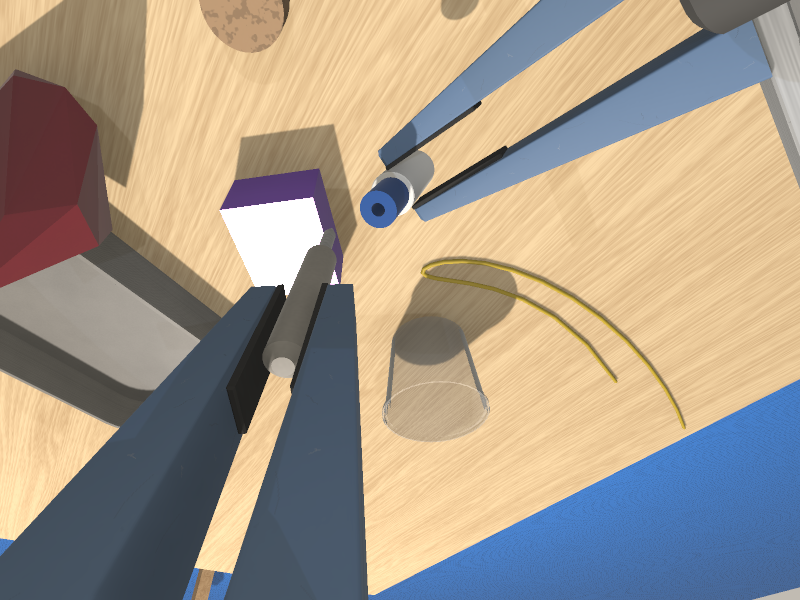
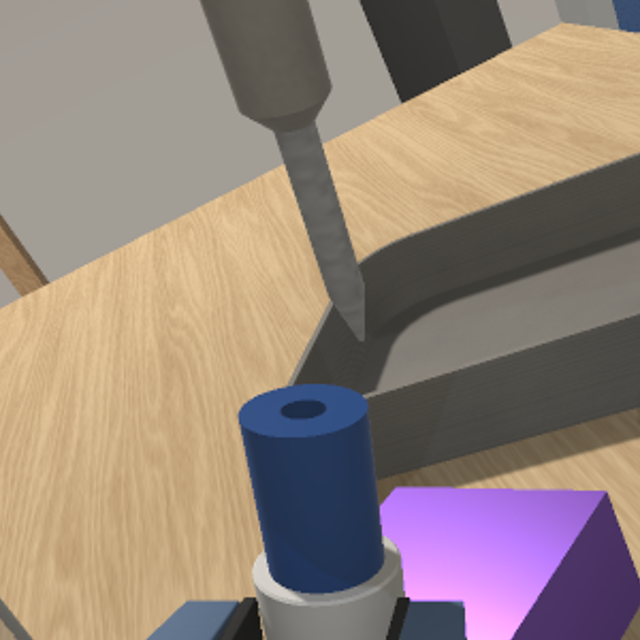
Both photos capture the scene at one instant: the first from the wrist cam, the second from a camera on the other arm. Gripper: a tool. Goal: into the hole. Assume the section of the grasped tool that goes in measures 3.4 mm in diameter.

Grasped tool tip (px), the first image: (331, 228)
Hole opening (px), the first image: (378, 209)
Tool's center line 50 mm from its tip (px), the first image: (299, 320)
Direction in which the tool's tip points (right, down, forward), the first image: [-0.01, -0.48, 0.88]
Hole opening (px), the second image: (303, 409)
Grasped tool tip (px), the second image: (362, 340)
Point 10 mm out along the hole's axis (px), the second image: (284, 285)
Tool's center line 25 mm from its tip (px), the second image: (269, 47)
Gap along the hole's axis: 0.2 mm
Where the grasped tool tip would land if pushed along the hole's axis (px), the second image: (362, 342)
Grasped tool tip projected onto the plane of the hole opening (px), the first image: (332, 228)

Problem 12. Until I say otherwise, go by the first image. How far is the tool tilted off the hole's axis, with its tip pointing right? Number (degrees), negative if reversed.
-14.8

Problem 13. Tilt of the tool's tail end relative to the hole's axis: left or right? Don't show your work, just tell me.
Right

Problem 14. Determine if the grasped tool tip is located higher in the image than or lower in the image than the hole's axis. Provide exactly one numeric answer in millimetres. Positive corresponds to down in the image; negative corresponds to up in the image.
+6.6

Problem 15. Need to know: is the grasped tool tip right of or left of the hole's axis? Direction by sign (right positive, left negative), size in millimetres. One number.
-13.8
